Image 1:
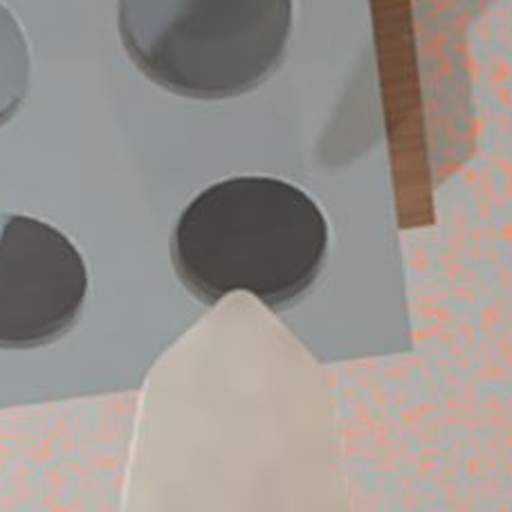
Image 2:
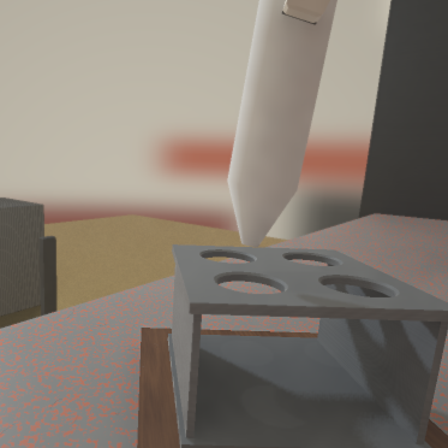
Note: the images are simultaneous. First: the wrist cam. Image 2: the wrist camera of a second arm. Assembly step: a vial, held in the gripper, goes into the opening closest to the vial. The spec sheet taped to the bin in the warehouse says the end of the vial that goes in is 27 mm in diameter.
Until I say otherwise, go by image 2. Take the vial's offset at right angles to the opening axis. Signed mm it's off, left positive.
1.3 mm
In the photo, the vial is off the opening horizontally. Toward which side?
The left side
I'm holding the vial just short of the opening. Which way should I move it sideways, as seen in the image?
Right.
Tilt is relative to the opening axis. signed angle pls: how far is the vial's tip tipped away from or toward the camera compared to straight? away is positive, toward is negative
-3°
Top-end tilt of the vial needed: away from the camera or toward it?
The top end needs tilting 3° toward the camera.
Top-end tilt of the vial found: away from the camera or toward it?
The top end is tilted 3° away from the camera.
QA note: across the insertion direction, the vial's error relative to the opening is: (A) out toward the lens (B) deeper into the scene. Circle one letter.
B
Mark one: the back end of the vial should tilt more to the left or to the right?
left
